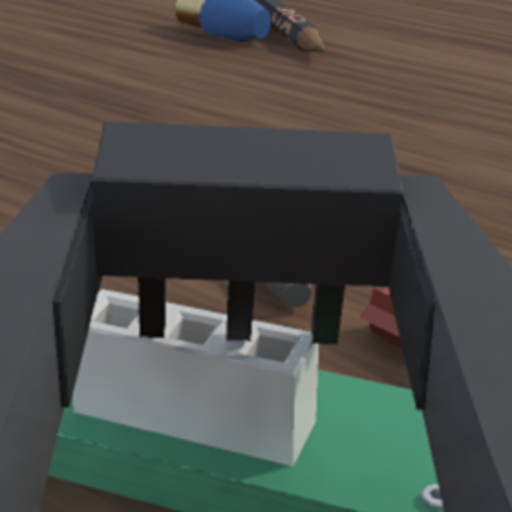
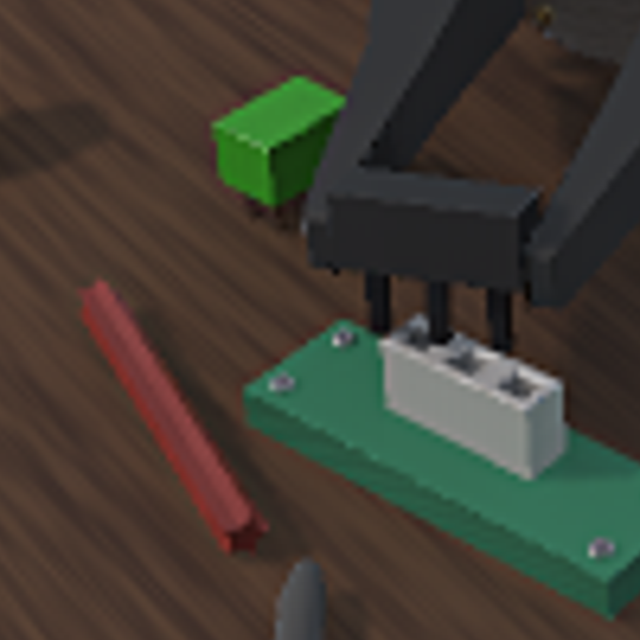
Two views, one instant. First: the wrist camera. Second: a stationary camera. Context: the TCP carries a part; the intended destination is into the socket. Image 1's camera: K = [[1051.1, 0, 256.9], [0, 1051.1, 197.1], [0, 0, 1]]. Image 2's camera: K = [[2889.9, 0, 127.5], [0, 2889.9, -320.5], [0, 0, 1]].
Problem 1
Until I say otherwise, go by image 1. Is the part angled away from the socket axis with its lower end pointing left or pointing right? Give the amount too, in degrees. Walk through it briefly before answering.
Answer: Lower end at (238, 332)
30 mm back along its center line: (248, 154)
If it were straight, that would be at (238, 133)
The difference has a component of 8.8 px right
At about 7.97 px/mm, that's 8.8 / 7.97 = 1.1 mm
Its back end leans asin(1.1 / 30) = 2° that way, so its lower end points left
So: 2° left
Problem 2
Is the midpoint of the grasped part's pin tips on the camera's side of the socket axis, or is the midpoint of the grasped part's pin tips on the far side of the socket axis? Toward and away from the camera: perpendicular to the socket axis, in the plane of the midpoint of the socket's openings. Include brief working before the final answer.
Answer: Image 1: lower end at (238, 332), socket at (192, 327)
Image 2: lower end at (440, 340), socket at (470, 360)
Let g be the gap along the axis, d the offset away from image 1's camera, and s the offset to the right in image 1
s ≈ 6.6 mm
In image 1 it looks -0.8 mm out along the axis: 0.84 g + 0.54 d - 0.01 s = -0.8
In image 2 it looks 3.8 mm out along the axis: 0.8 g - 0.56 d + 0.2 s = 3.8
Solving: g = 1.0 mm, d = -3.0 mm
So: camera's side
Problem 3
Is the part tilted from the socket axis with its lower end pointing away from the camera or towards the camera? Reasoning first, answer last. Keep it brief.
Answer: If it were straight, the part would be seen about 57° from end-on
It's seen about 46° from end-on
Its back end leans 57 - 46 = 11° towards the camera, so its lower end points away from the camera
So: away
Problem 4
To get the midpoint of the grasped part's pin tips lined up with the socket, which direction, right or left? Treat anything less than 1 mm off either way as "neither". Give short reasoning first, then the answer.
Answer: Lower end at (238, 332), socket at (192, 327)
Gap along the axis ≈ 1.1 mm
Pushed straight in, it lands at (238, 338)
Its miss has a component of 46.6 px right
Scale that way ≈ 7.07 px/mm
Offset = 46.6 / 7.07 = 6.6 mm
So: left
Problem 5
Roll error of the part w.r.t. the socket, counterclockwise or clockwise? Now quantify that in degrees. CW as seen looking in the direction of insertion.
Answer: 21° counterclockwise
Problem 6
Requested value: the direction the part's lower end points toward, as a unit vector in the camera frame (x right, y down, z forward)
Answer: [-0.05, 0.80, 0.59]
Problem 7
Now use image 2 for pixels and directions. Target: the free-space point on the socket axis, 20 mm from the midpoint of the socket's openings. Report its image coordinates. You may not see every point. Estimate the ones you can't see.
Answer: (463, 269)
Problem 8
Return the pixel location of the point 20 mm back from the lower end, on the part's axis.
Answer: (435, 240)
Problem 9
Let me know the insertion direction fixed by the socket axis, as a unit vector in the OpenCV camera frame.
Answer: [0.11, 0.92, 0.39]
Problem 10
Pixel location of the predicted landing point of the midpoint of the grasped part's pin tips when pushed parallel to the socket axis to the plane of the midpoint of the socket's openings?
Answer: (440, 345)
